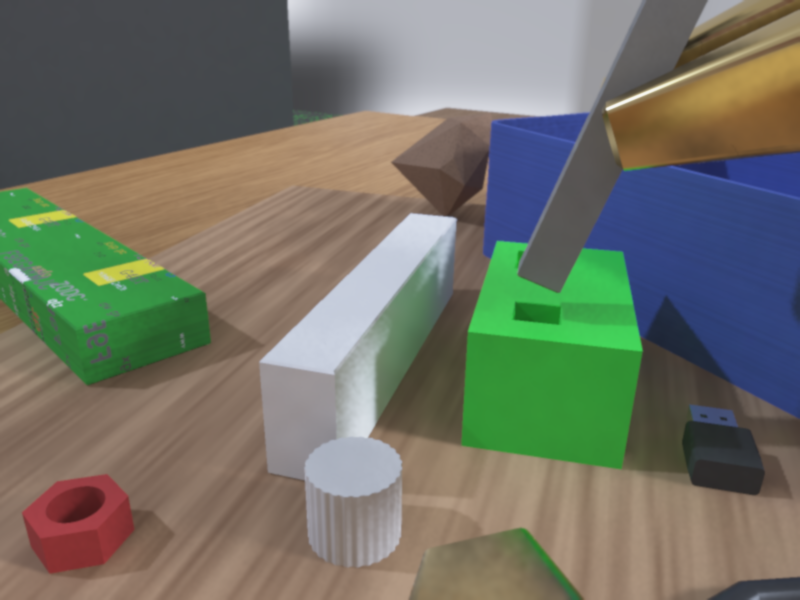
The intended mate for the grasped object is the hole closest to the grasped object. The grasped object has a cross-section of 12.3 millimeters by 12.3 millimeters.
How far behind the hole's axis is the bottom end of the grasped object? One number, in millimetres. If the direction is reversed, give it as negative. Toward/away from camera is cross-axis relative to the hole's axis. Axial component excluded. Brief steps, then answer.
Tip at [538, 278], hole at [537, 312]
Gap along the axis ≈ 9.9 mm
Pushed straight in, it lands at [534, 311]
Its miss has a component of 0.8 px away from the viewer
Scale that way ≈ 1.46 px/mm
Offset = 0.8 / 1.46 = 0.5 mm
=> 0.5
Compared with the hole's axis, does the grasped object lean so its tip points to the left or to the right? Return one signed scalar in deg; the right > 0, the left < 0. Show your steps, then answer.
Tip at [538, 278]
50 mm back along its center line: [624, 101]
If it were straight, that would be at [557, 88]
The difference has a component of 69.1 px to the right
At about 4.22 px/mm, that's 69.1 / 4.22 = 16.4 mm
Its top leans asin(16.4 / 50) = 19° that way, so its tip points to the left
=> -19
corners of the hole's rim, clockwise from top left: [516, 301], [561, 305], [560, 324], [512, 319]
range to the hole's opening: 19.3 cm
